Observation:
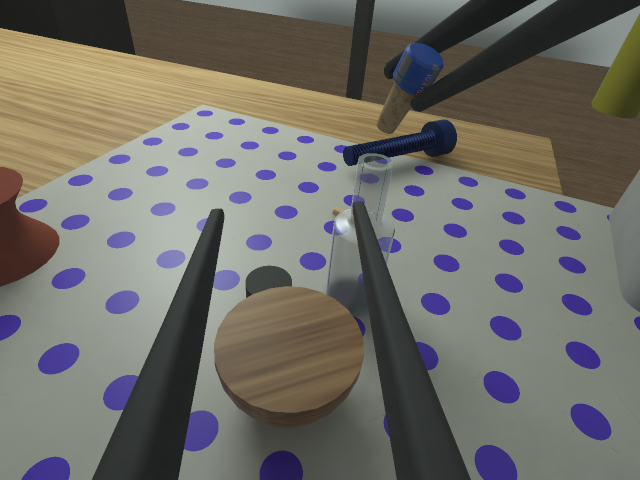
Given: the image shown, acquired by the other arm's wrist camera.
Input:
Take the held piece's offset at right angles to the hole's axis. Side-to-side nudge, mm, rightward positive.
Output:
-1.6 mm
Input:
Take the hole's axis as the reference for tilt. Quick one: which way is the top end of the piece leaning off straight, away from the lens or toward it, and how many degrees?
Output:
Toward the lens, 13°
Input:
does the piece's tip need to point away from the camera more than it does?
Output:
no
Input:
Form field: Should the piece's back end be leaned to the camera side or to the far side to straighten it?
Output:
The back end should be leaned 13° to the far side.
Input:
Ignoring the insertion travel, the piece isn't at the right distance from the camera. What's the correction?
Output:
Move it farther from the camera.
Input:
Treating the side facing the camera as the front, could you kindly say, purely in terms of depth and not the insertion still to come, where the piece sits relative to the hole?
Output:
In front of it
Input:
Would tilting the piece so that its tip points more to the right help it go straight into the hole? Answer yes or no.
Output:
yes
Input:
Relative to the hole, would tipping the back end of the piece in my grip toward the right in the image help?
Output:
No
